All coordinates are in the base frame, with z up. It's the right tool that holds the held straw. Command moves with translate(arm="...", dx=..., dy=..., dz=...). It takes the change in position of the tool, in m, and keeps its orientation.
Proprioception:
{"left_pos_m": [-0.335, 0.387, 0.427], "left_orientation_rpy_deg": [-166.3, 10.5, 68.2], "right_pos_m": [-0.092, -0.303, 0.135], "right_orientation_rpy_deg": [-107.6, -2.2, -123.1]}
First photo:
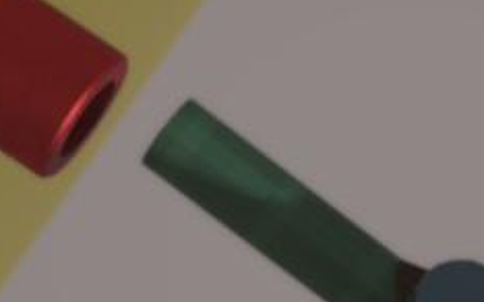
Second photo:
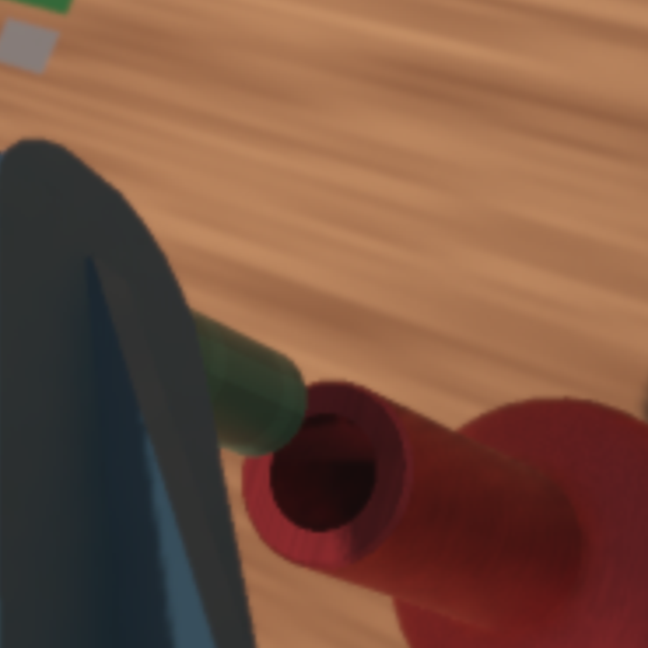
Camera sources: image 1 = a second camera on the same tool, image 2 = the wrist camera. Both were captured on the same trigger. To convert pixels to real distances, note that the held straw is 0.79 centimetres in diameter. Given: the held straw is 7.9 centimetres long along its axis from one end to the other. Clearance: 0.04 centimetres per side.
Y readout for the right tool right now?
-0.303

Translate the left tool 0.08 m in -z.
translate(arm="left", dx=0.000, dy=0.000, dz=-0.080)
